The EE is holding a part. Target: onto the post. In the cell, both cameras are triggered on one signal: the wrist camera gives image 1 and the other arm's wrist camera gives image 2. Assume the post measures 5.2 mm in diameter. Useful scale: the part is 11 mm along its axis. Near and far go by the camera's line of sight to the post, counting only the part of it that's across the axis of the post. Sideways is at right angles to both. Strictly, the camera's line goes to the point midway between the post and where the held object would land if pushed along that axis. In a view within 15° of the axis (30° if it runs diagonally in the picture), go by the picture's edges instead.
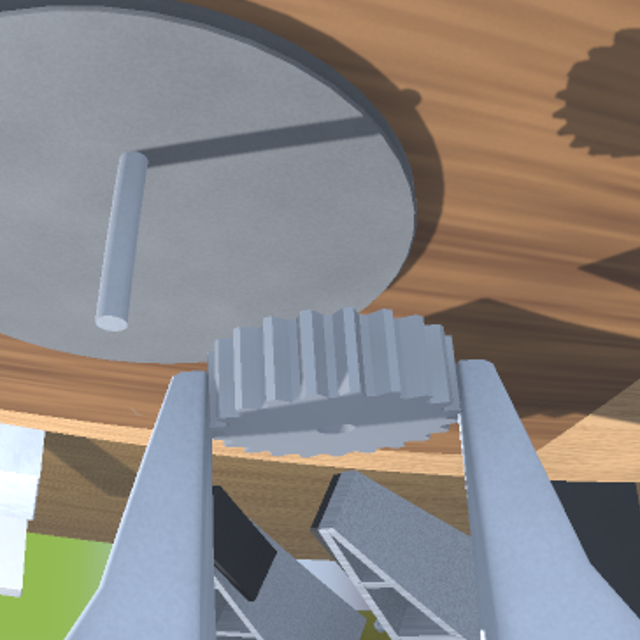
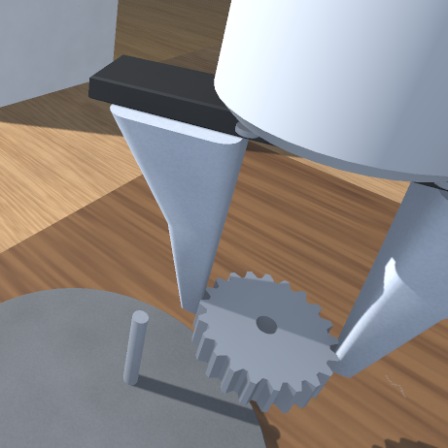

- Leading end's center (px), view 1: [330, 355]
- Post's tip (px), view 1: [111, 323]
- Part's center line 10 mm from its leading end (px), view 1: [335, 419]
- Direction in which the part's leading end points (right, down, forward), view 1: [-0.11, -0.87, 0.48]
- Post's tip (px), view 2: [140, 316]
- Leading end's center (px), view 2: [256, 347]
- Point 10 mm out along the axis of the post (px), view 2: [144, 295]
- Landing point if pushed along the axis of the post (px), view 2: [250, 361]
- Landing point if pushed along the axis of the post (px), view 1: [329, 316]
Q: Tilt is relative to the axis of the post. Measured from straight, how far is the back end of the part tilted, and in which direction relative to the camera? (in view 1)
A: 6°, away from the camera
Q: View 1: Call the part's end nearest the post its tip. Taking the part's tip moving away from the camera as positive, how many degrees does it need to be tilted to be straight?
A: 6°
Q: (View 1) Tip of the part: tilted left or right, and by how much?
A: Left by 3°
